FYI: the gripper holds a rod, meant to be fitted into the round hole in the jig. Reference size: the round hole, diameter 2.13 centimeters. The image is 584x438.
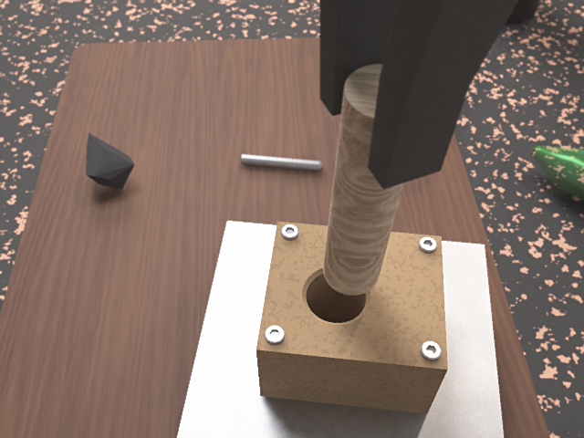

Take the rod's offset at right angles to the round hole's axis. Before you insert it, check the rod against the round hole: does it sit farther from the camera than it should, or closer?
Farther

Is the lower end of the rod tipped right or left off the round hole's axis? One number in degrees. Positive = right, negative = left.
-1

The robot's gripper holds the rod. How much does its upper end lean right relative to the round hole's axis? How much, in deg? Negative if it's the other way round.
1

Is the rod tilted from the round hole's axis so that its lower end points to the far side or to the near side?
far side

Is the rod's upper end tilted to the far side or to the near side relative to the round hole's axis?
near side

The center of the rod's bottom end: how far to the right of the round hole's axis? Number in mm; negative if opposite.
4.0
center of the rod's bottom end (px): (351, 270)
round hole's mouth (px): (336, 294)
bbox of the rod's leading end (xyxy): [323, 247, 379, 295]
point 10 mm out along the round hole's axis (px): (338, 278)
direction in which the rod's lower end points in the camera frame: [-0.03, 0.59, 0.81]
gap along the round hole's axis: 12.0 mm
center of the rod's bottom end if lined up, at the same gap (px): (338, 275)
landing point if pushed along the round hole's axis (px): (348, 289)
